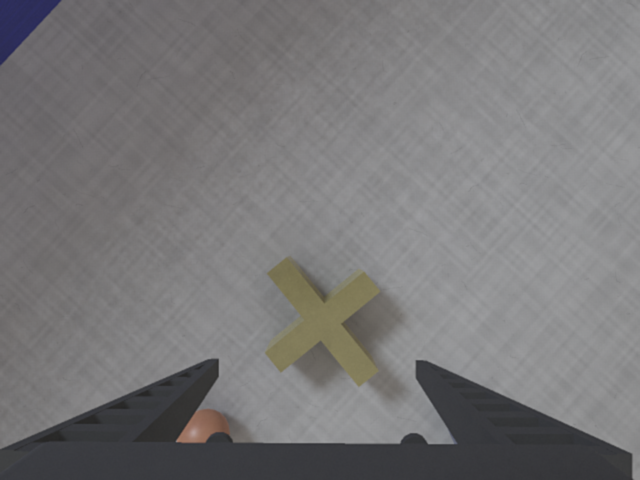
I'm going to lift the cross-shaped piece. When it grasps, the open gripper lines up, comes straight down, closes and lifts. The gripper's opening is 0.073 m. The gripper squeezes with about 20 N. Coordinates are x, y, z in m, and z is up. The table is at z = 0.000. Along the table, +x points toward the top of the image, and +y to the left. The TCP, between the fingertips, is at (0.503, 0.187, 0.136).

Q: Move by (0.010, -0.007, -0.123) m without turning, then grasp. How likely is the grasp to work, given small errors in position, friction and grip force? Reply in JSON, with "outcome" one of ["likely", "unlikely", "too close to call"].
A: {"outcome": "likely"}

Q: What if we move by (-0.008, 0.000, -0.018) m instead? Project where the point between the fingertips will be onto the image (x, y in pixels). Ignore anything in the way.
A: (317, 372)

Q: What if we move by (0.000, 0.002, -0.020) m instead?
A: (313, 352)
